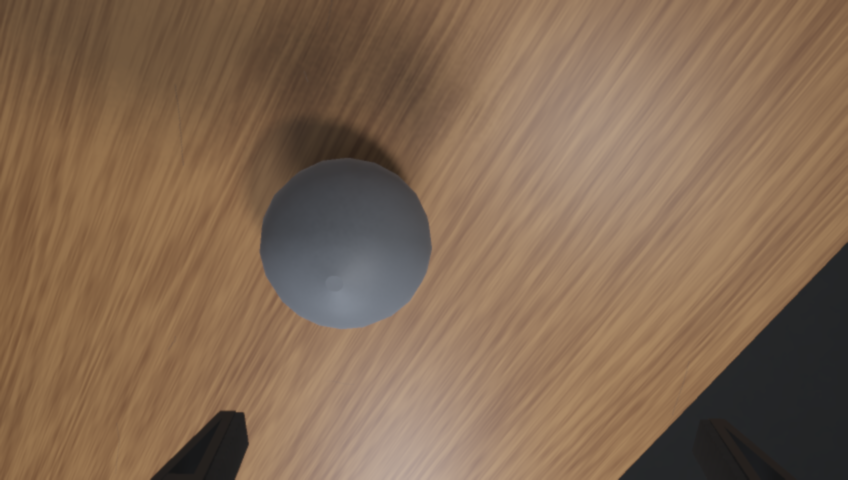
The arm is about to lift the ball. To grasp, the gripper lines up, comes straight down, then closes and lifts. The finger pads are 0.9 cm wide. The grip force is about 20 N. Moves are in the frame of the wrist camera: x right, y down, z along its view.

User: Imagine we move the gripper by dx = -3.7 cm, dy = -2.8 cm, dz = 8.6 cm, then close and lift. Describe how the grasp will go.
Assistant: It slips out of the fingers as they lift.

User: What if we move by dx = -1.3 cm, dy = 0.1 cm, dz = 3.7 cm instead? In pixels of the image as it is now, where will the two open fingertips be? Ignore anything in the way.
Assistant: (241, 388) and (585, 394)

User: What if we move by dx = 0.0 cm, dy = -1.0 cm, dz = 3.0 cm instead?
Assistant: (281, 353) and (641, 359)
